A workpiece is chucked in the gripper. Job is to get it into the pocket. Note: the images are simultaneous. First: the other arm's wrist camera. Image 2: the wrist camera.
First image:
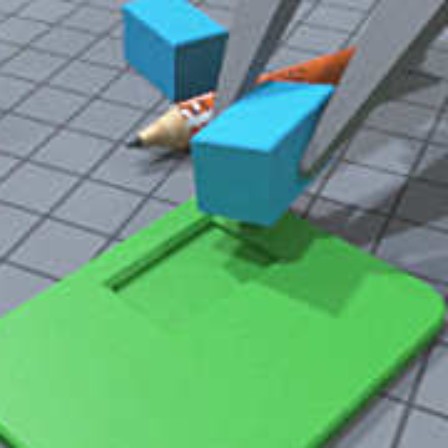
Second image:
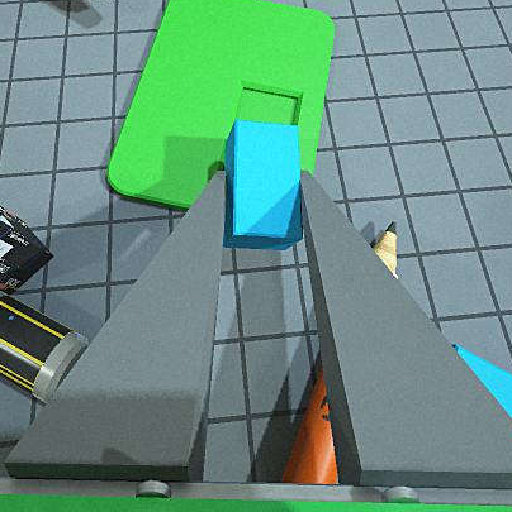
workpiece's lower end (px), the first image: (267, 186)
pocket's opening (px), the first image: (196, 267)
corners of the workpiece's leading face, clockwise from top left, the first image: (201, 212), (265, 152), (329, 162), (269, 226)
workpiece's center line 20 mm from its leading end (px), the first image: (265, 122)
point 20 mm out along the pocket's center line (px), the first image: (200, 210)
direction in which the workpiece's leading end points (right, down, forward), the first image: [0.15, 0.73, 0.67]
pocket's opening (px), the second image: (261, 131)
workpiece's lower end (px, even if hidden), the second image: (253, 195)
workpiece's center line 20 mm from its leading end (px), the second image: (265, 178)
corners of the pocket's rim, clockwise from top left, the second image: (243, 84), (298, 94), (282, 183), (221, 170)
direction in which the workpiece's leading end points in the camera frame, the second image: [-0.19, 0.40, 0.90]
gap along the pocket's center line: 9.8 mm
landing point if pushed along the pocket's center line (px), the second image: (252, 203)
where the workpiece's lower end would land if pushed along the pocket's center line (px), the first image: (263, 213)
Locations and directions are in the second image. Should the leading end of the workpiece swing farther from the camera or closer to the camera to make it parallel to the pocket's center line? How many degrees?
0 deg
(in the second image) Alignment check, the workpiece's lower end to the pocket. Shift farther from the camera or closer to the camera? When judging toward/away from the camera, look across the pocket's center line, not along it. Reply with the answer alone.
farther
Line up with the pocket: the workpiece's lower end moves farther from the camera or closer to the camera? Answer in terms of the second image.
farther
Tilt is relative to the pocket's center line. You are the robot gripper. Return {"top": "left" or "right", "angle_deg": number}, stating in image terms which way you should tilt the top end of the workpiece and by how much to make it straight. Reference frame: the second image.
{"top": "left", "angle_deg": 10}
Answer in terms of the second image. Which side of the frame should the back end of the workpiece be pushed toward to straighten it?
Left
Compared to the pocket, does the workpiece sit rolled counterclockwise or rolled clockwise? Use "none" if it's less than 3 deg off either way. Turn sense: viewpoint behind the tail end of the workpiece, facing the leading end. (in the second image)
counterclockwise
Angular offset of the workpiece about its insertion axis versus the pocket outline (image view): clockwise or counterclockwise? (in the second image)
counterclockwise
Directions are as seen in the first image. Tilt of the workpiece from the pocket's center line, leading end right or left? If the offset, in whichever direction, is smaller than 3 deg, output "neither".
right
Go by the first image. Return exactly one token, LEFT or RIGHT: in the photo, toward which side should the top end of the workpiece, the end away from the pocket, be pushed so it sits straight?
RIGHT
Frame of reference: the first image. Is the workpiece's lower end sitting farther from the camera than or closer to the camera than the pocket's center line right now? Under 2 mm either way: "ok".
farther
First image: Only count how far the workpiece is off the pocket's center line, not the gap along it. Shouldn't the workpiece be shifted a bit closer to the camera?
Yes
